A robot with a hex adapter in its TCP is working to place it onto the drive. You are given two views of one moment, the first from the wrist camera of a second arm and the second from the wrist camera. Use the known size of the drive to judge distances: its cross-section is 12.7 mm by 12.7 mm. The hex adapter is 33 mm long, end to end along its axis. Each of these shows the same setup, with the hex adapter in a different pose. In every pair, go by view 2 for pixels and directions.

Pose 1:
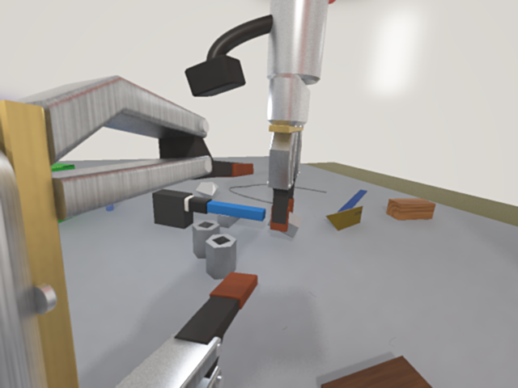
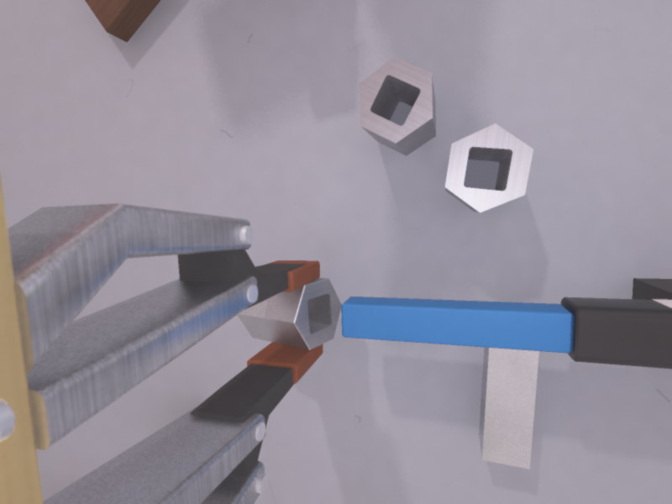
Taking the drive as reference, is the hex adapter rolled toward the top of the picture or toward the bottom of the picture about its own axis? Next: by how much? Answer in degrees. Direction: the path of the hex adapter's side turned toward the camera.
0°
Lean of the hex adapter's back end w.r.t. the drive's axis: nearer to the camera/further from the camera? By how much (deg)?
21° further
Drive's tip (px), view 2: x=345, y=316
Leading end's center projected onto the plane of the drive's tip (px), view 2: x=344, y=314

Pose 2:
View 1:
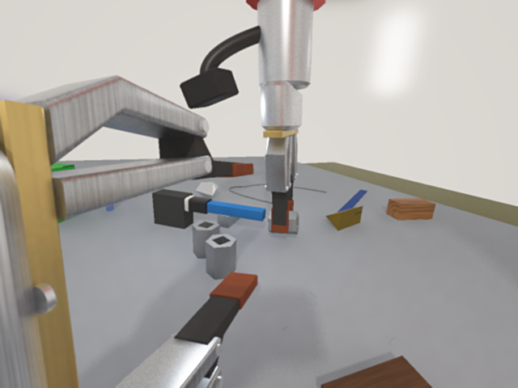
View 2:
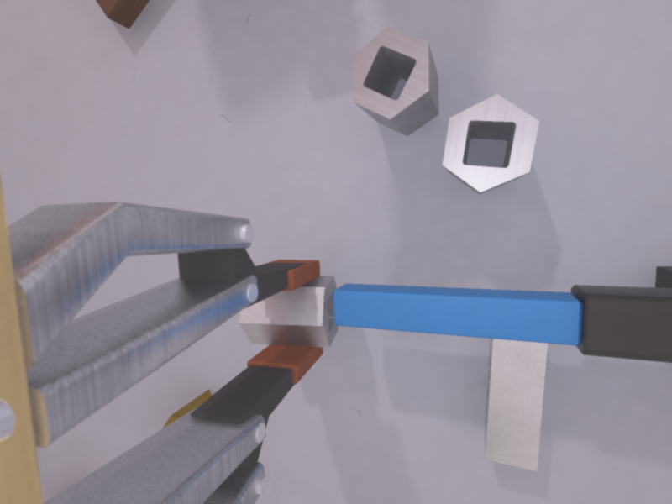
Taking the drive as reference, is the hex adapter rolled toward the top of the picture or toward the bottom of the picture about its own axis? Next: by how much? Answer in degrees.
7° down
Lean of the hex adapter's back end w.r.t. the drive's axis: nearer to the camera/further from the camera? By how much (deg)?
7° nearer
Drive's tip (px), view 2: x=338, y=303
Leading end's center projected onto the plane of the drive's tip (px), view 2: x=348, y=311

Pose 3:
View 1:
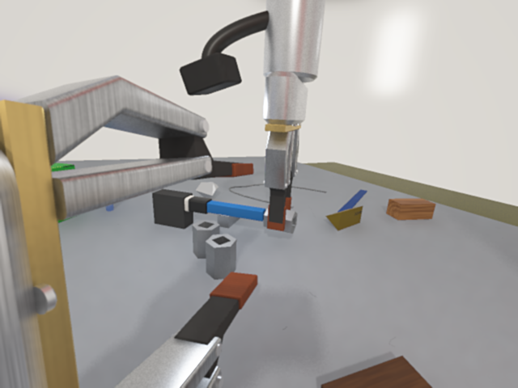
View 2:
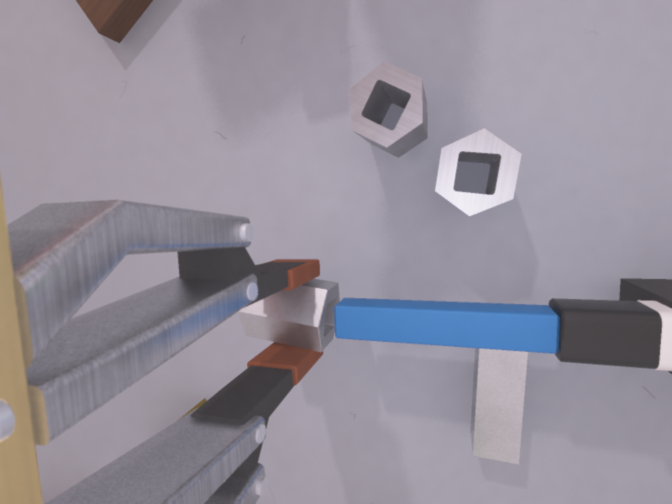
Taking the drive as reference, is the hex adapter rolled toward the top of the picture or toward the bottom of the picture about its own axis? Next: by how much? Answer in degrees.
1° up
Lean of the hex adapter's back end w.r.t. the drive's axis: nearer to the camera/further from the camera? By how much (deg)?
2° nearer
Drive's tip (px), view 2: x=338, y=317
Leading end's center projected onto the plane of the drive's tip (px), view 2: x=340, y=316

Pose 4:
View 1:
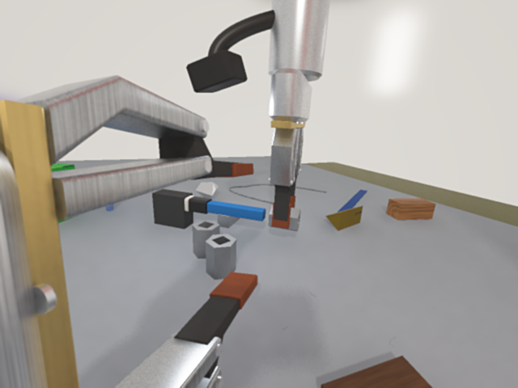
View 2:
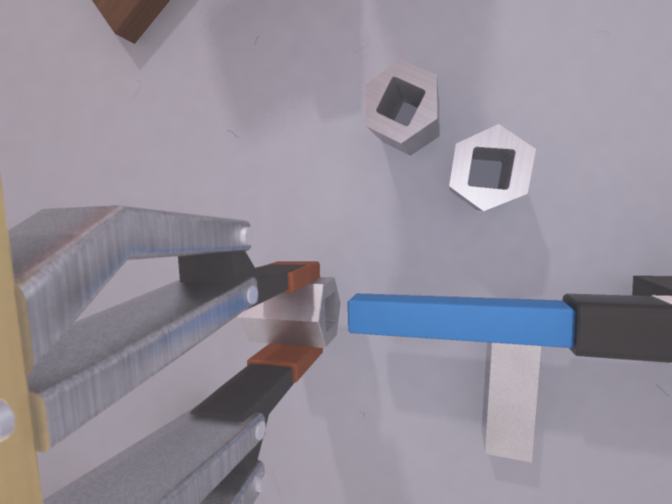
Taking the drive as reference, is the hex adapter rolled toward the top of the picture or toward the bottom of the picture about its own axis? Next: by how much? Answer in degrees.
0°
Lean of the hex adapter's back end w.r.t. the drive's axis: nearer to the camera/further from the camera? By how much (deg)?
0°
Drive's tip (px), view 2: x=351, y=312
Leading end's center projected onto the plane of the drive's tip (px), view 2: x=351, y=312

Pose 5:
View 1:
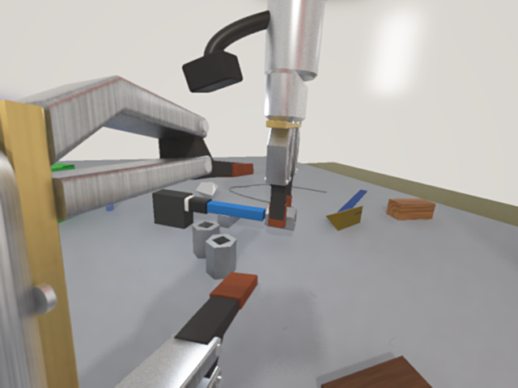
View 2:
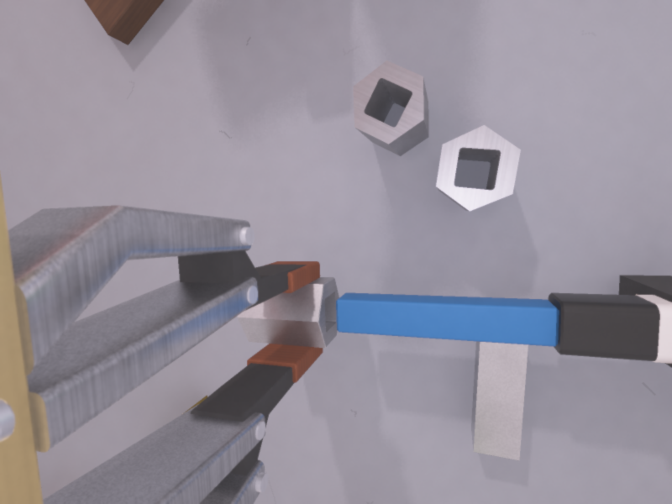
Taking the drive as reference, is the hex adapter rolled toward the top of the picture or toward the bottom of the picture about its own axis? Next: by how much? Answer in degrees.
0°
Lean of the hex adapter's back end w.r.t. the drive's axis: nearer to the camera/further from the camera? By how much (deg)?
0°
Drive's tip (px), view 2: x=340, y=311
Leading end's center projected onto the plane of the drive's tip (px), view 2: x=340, y=311
